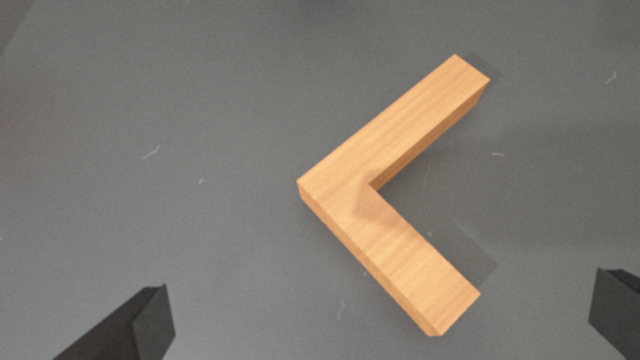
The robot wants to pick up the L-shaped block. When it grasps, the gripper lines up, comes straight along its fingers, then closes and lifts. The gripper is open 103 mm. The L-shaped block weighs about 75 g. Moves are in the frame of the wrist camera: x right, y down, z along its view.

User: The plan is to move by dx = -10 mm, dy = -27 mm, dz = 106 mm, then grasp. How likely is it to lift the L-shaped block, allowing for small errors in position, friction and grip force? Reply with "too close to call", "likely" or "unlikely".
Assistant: likely

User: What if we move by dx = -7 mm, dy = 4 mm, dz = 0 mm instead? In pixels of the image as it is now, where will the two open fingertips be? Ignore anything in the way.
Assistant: [144, 327] and [563, 313]

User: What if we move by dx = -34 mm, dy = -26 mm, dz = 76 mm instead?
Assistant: [165, 194] and [390, 183]

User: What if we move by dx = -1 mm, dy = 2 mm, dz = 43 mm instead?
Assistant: [217, 275] and [501, 264]

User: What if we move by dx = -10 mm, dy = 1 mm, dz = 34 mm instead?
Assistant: [182, 278] and [487, 267]

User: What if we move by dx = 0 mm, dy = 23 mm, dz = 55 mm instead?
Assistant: [227, 317] and [487, 308]

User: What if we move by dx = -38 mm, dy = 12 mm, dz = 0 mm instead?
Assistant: [21, 357] and [436, 344]

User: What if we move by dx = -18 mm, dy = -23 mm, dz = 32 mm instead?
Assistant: [156, 209] and [465, 196]
